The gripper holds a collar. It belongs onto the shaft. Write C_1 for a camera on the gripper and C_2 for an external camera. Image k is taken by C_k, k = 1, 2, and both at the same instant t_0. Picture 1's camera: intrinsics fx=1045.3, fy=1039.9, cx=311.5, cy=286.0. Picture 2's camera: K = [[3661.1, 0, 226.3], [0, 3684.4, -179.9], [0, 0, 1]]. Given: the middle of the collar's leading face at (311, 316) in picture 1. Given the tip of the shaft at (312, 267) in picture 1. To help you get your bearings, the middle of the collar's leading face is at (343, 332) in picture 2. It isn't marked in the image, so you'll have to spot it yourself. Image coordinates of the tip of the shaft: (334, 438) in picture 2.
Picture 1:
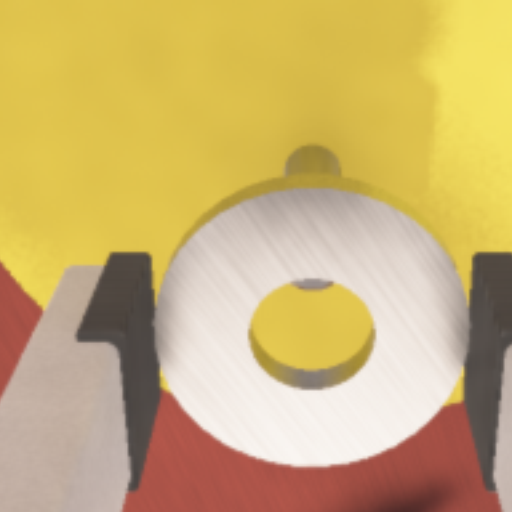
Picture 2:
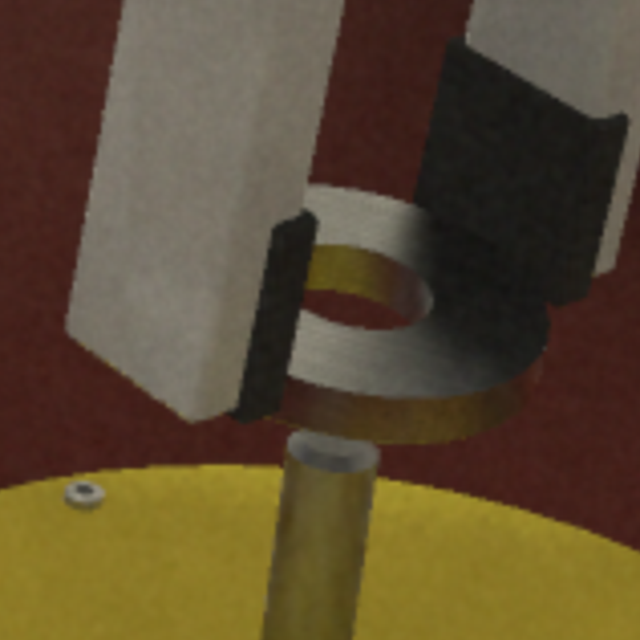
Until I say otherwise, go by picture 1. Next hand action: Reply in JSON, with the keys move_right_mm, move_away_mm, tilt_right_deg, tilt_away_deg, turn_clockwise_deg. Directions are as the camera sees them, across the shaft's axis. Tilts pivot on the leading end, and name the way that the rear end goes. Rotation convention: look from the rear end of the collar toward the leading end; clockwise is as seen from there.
{"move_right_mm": 0.0, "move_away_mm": -1.0, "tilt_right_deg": 0, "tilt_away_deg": 6, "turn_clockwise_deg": 0}
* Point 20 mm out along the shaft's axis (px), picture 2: (355, 287)
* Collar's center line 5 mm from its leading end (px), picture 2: (351, 295)
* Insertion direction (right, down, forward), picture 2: [-0.12, 0.94, 0.32]
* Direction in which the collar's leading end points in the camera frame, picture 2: [-0.18, 0.91, 0.38]
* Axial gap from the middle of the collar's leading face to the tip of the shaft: 14 mm
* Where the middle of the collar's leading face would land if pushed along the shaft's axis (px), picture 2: (328, 435)
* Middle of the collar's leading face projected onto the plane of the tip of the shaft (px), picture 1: (312, 272)
